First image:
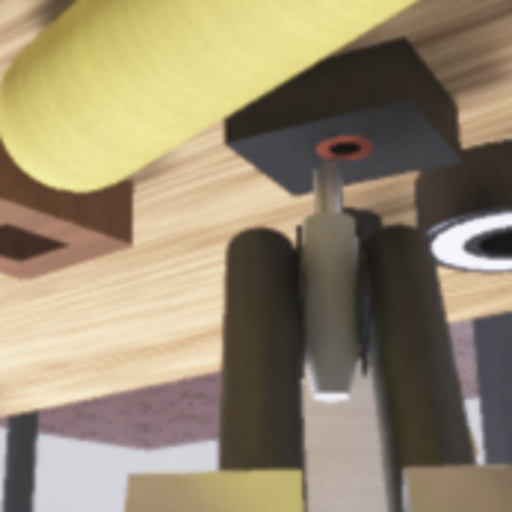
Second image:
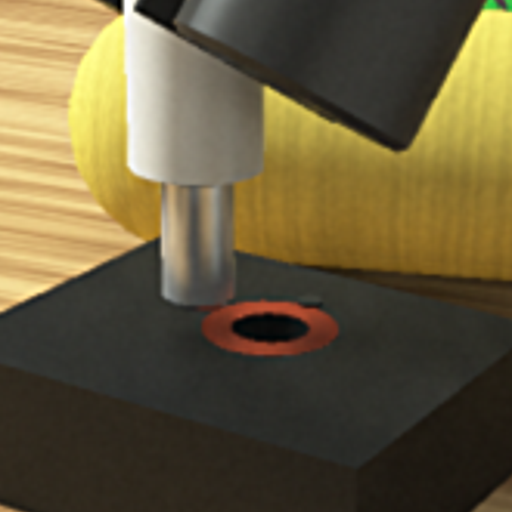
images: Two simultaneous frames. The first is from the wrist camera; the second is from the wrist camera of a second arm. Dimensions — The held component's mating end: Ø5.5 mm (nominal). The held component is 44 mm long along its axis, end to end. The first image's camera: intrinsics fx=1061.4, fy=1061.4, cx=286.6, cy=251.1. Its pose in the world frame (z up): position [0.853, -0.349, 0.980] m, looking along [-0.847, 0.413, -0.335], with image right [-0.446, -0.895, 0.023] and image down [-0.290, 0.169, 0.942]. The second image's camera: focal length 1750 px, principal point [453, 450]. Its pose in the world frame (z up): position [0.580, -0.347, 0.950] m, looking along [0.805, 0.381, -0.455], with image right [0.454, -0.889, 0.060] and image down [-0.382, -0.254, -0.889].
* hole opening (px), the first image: [344, 148]
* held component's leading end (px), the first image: [327, 167]
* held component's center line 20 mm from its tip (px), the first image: [329, 267]
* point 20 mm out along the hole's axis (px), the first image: [349, 249]
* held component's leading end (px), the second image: [199, 302]
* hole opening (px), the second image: [270, 327]
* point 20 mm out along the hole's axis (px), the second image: [273, 75]
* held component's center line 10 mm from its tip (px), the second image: [197, 178]
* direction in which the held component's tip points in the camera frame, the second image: [-0.05, 0.90, 0.44]
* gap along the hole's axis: 1.9 mm
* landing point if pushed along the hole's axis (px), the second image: [199, 324]
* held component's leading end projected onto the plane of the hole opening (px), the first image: [327, 158]
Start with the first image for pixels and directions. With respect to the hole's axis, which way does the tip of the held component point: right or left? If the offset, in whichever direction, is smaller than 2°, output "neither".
neither
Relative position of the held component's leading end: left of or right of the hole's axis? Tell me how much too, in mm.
left, 3.4 mm
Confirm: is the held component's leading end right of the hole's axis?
no
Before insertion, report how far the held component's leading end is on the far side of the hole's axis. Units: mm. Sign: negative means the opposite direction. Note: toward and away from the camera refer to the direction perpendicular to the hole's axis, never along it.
+4.3
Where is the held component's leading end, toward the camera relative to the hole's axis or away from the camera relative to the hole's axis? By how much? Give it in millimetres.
away, 4.3 mm
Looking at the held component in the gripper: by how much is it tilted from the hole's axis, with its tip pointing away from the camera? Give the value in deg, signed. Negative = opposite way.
0
